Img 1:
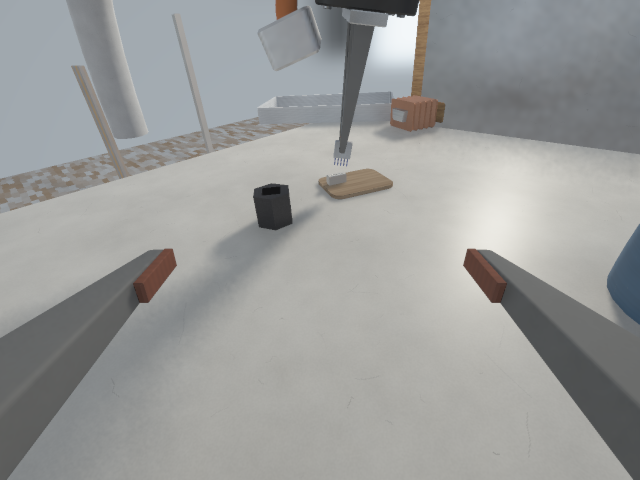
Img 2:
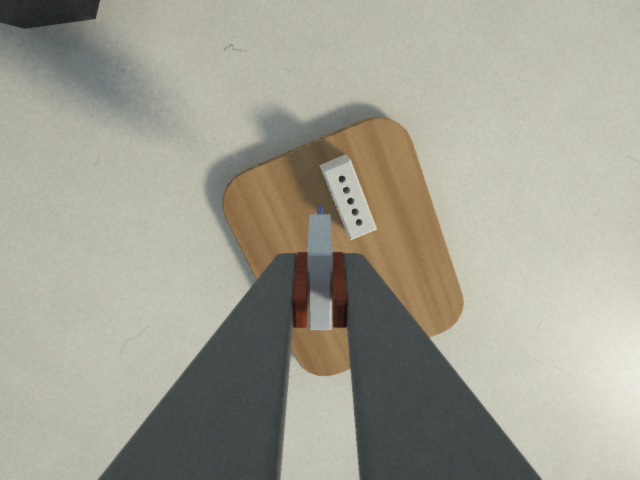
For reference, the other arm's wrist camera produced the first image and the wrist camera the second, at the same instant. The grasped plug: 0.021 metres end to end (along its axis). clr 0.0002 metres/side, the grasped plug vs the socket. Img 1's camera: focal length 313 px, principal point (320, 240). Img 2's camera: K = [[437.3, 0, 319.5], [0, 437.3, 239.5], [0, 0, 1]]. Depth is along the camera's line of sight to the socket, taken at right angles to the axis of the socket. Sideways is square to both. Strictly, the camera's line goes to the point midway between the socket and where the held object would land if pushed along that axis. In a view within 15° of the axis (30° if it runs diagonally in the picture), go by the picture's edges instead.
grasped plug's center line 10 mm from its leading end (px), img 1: (342, 154)
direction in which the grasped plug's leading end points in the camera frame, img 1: [-0.10, 0.79, 0.61]
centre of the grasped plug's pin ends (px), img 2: (320, 232)
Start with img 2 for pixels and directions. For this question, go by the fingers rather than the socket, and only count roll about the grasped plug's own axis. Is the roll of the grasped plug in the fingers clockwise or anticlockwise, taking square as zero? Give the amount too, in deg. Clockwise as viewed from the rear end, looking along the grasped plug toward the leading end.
0 degrees
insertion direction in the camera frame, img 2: [-0.08, -0.31, 0.95]
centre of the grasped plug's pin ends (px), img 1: (340, 165)
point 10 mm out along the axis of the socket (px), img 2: (358, 213)
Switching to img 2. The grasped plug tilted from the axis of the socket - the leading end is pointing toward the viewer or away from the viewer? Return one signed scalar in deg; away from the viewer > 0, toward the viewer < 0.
-7
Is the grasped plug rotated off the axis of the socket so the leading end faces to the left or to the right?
right
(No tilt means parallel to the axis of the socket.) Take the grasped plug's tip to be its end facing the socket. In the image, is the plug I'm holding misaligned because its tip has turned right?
Yes
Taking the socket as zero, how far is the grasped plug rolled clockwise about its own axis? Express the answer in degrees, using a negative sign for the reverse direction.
22
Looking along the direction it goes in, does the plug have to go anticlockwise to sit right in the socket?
Yes
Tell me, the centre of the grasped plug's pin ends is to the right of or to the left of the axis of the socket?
left
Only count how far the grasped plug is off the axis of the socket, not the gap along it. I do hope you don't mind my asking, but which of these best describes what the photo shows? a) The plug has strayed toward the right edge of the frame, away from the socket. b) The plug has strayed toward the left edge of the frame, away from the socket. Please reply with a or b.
b
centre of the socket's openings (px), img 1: (336, 174)
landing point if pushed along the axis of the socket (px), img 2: (316, 218)
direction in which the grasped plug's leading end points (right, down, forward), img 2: [0.00, -0.46, 0.89]
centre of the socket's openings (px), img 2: (350, 201)
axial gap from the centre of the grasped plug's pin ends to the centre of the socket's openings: 10.2 mm
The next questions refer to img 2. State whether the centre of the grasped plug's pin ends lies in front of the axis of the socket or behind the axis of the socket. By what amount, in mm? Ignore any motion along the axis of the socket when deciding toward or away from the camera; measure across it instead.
behind, 0.4 mm
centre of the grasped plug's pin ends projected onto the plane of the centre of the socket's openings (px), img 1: (340, 177)
